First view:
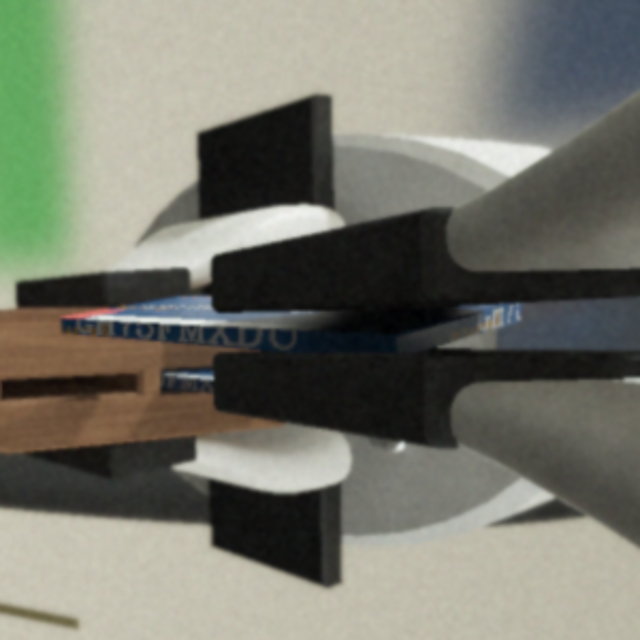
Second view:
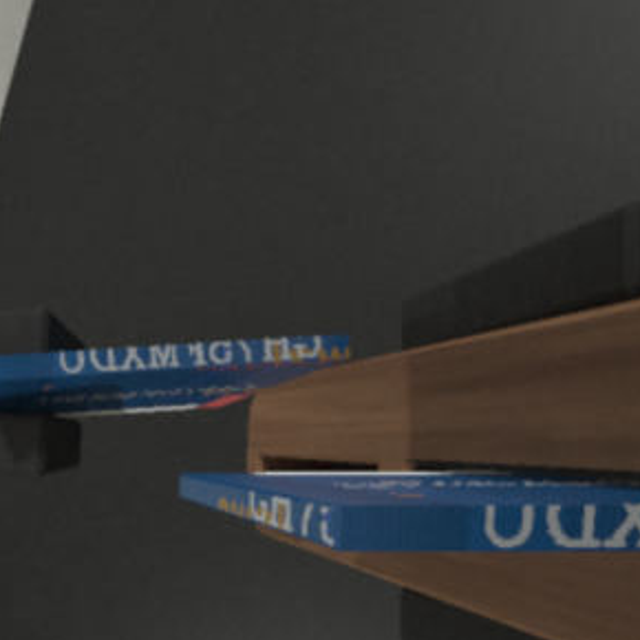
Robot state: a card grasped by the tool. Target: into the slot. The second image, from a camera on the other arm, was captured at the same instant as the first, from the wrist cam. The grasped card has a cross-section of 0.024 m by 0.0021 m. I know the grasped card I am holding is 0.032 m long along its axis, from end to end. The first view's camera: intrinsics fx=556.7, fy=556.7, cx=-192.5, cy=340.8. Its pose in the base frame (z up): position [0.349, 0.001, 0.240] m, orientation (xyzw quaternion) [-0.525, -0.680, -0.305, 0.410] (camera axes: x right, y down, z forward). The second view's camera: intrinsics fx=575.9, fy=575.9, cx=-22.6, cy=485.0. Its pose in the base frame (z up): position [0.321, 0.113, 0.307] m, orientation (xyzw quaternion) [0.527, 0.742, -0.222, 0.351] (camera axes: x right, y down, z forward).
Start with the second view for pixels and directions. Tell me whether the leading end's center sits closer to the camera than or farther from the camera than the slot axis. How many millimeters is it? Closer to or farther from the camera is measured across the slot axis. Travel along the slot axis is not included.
3.1 mm closer
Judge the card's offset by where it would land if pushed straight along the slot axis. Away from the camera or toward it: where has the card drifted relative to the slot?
Toward it
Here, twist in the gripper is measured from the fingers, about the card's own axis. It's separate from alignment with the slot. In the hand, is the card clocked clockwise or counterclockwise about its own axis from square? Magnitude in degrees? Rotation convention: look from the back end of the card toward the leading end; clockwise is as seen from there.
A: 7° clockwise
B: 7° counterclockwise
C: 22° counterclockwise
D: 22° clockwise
B
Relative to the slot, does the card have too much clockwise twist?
No.
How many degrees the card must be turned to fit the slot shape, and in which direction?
7° clockwise
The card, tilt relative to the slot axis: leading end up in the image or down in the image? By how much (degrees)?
3° up
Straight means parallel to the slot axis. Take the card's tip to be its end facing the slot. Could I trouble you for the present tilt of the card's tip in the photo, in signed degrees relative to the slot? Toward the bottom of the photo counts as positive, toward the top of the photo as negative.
-3°
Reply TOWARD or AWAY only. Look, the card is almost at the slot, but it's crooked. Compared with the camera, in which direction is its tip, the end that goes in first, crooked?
AWAY
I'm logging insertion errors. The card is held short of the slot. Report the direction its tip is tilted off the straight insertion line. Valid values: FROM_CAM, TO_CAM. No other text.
FROM_CAM
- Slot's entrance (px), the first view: (74, 386)
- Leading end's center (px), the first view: (122, 313)
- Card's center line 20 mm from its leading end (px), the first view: (296, 320)
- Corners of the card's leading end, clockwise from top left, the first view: (59, 317), (179, 296), (179, 310), (59, 333)
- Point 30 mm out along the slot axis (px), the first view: (313, 419)
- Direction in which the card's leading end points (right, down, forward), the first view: [-0.40, -0.08, 0.91]
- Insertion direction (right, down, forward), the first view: [-0.30, -0.03, 0.95]
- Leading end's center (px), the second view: (273, 377)
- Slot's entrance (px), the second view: (305, 472)
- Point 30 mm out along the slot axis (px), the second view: (42, 473)
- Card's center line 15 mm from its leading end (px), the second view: (137, 386)
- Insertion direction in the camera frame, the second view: [1.00, -0.01, -0.05]
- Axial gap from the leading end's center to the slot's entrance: 5.3 mm
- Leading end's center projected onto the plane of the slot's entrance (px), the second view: (324, 376)
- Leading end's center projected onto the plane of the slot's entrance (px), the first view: (92, 314)
